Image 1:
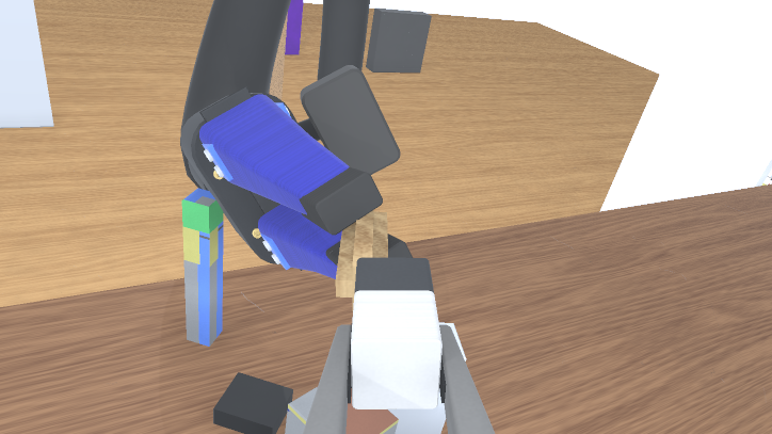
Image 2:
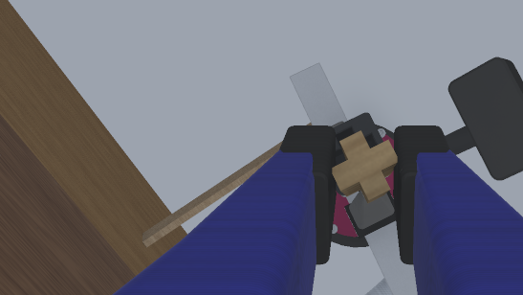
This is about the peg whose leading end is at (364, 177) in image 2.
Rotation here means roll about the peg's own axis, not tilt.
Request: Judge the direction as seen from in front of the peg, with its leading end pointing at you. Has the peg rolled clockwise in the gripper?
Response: Yes
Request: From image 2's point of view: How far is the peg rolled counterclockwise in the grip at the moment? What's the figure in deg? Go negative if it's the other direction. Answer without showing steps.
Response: 27
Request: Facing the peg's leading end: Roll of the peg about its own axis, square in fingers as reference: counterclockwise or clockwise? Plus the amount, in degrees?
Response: 27° clockwise
